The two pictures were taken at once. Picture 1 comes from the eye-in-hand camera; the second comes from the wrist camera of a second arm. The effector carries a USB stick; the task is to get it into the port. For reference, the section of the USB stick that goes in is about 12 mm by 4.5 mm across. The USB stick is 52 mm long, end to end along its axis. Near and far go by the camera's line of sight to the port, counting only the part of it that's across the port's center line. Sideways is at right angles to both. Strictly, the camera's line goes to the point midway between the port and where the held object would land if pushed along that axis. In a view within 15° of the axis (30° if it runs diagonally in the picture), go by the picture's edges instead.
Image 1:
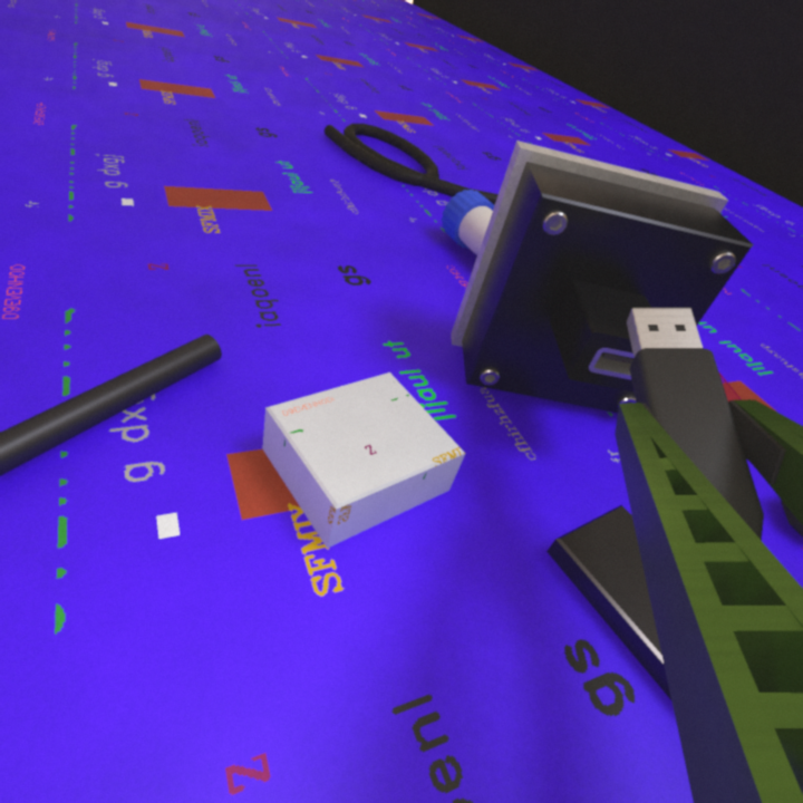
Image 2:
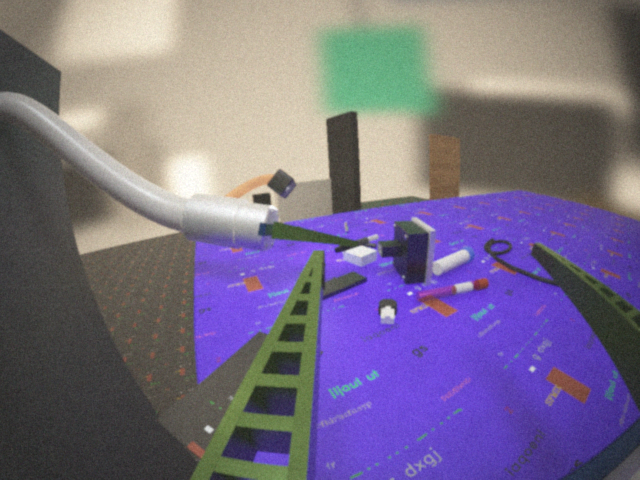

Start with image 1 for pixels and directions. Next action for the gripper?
Swing the USB stick's tail end 11.2° right and 10.9° toward the camera, pivoting on its tip. Roll it 16.2° clockwise, as seen from its tail end. Shift the USB stick 11.3 mm left and 10.6 mm away from the camera. Then push it straight in.
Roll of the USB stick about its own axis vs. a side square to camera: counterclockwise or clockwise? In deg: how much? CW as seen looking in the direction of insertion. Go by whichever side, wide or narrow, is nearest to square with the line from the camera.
Clockwise, 25.5°
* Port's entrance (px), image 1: [622, 364]
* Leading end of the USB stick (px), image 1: [657, 314]
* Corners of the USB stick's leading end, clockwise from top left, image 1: [631, 307], [691, 307], [683, 322], [626, 322]
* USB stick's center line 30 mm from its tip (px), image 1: [689, 436]
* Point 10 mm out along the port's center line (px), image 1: [634, 392]
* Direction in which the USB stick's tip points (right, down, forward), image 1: [0.07, -0.83, 0.55]
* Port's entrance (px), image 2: [379, 249]
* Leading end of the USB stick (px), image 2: [377, 236]
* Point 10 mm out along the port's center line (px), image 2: [371, 249]
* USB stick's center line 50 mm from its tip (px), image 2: [336, 250]
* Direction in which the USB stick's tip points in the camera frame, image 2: [0.95, -0.31, -0.09]
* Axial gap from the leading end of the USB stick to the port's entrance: 2.4 mm
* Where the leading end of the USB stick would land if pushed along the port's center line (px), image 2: [379, 236]
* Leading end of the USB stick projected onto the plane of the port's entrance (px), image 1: [654, 309]
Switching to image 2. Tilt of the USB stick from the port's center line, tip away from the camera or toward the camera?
Toward
